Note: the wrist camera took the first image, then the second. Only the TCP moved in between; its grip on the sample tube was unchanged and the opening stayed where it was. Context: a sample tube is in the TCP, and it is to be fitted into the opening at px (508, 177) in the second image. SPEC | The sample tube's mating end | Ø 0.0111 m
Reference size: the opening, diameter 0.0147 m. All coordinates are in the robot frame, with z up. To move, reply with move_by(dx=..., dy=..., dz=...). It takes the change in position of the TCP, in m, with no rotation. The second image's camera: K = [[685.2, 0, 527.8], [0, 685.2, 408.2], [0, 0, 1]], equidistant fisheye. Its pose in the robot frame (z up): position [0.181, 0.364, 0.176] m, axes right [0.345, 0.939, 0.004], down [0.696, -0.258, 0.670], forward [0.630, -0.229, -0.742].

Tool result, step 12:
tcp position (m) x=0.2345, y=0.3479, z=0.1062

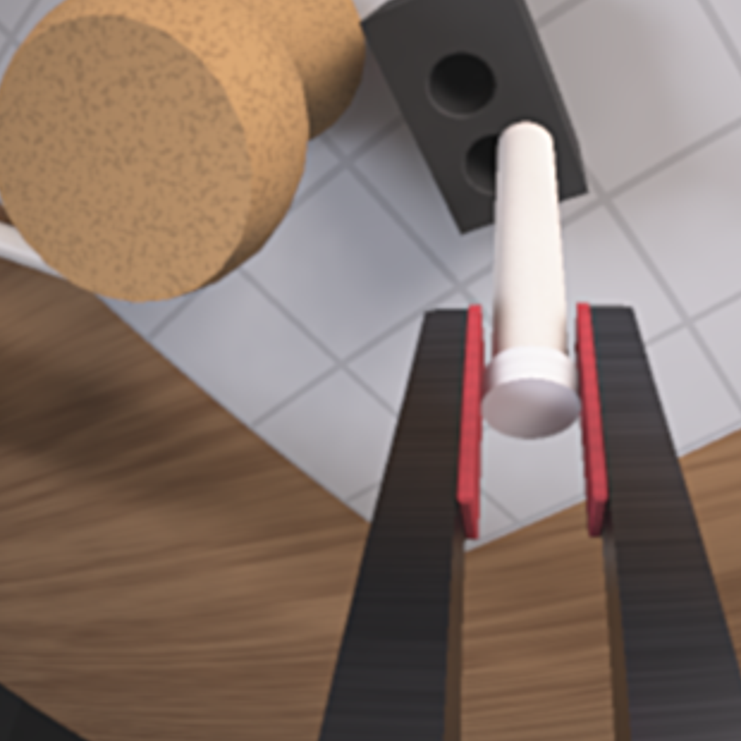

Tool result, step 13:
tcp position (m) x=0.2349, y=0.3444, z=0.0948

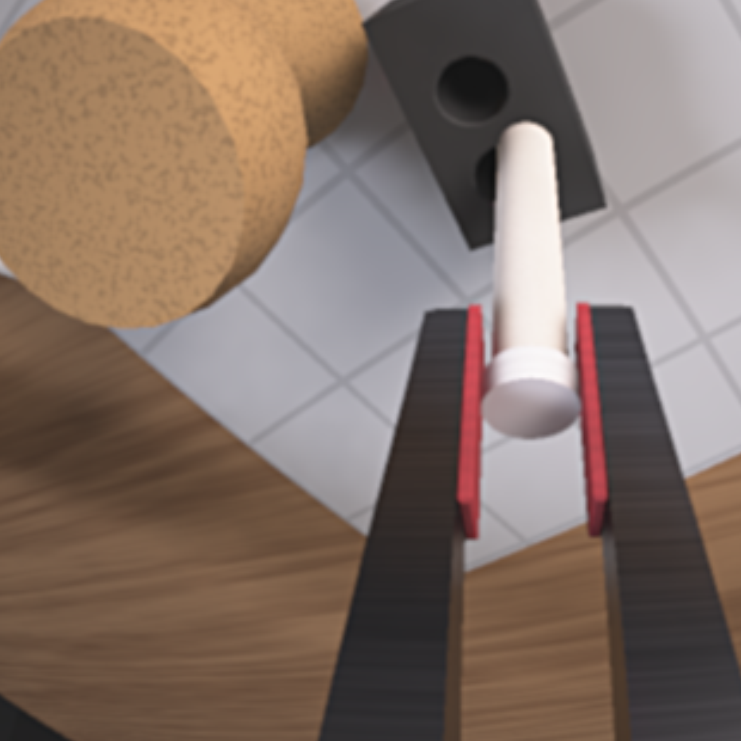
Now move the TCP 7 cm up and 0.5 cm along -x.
move_by(dx=-0.0050, dy=0.0000, dz=0.0700)
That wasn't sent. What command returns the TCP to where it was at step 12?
move_by(dx=-0.0004, dy=0.0035, dz=0.0114)
